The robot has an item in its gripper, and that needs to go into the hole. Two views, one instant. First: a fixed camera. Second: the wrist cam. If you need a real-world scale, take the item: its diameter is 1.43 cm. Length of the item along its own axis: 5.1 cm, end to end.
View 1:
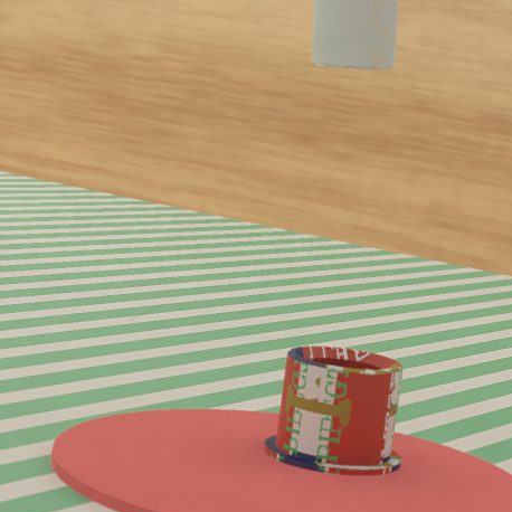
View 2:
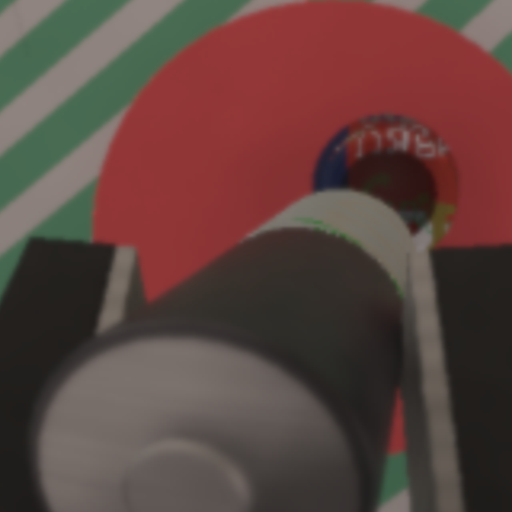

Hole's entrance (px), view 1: (345, 358)
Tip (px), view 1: (353, 66)
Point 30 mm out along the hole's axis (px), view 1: (367, 191)
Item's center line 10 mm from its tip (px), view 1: (356, 7)
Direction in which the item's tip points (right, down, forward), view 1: [-0.06, 0.98, 0.20]
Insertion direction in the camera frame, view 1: [-0.14, 0.98, 0.16]
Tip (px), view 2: (339, 263)
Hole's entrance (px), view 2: (388, 196)
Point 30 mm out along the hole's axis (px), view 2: (396, 223)
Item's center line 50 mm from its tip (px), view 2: (192, 486)
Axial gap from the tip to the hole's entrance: 51 mm
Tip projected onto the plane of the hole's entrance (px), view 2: (348, 202)
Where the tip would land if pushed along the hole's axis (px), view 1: (315, 356)
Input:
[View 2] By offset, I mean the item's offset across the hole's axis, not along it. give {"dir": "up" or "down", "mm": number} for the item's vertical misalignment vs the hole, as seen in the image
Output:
{"dir": "down", "mm": 1}
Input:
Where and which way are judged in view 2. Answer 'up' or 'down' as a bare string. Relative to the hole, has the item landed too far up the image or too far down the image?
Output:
down
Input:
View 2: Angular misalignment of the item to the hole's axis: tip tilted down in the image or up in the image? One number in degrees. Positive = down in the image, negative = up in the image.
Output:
0
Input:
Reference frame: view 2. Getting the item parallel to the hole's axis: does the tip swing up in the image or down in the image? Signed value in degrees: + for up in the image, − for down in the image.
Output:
0
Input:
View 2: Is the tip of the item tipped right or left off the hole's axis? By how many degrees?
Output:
Right, 5°
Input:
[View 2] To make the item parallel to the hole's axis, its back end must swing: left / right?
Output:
Right
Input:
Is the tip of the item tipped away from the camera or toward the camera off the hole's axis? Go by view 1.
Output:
Away
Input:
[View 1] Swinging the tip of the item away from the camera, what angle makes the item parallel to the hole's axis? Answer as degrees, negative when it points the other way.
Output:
-2
